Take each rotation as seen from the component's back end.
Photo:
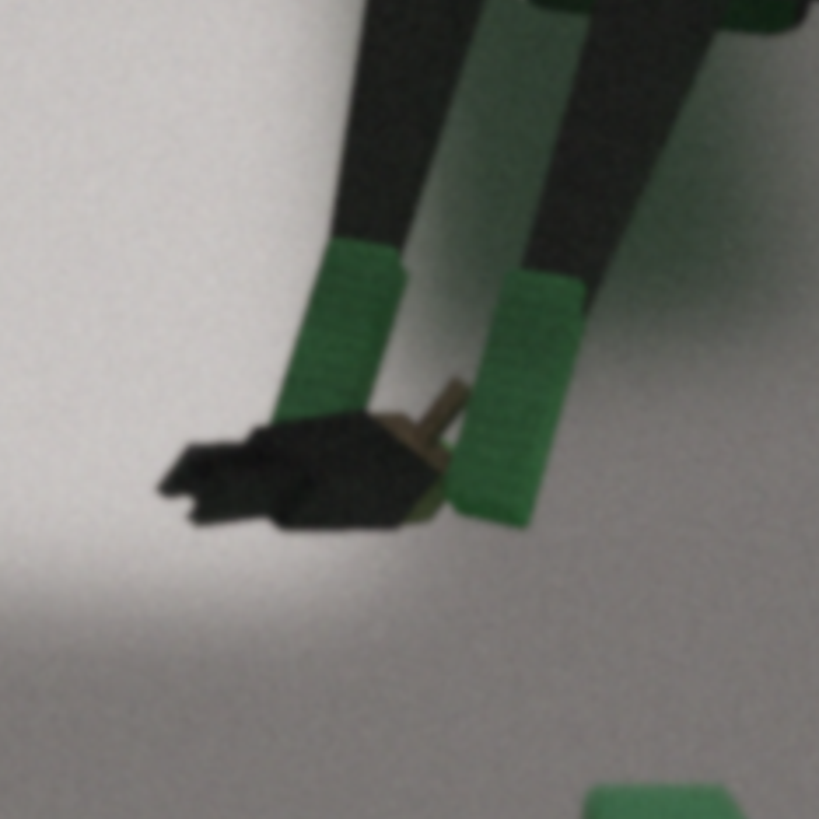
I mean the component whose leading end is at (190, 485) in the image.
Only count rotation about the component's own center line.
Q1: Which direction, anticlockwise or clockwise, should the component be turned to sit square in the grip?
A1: clockwise
